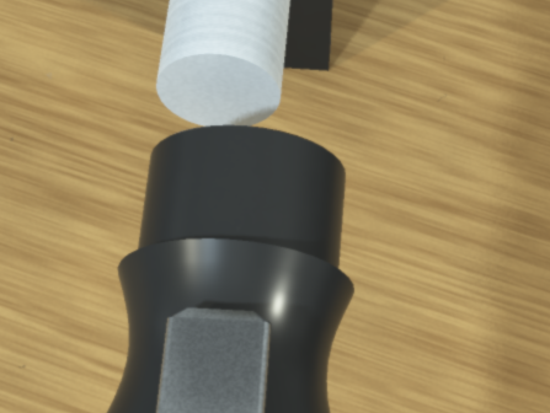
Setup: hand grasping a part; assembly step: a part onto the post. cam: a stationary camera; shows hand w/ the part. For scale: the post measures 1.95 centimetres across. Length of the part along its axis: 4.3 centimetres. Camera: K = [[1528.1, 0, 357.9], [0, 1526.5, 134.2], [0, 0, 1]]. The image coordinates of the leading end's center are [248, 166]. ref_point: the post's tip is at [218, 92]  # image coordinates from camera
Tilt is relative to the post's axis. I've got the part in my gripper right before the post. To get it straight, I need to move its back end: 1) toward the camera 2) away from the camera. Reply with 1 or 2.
1
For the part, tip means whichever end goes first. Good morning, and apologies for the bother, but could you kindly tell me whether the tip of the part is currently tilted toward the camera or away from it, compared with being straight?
Toward
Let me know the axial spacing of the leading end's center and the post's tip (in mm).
14
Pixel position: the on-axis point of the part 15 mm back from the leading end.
[238, 259]
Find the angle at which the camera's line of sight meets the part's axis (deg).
66
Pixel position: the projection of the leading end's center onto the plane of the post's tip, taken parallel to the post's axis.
[256, 94]
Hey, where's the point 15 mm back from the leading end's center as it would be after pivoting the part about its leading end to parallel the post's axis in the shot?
[239, 251]
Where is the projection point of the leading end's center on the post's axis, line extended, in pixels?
[209, 164]
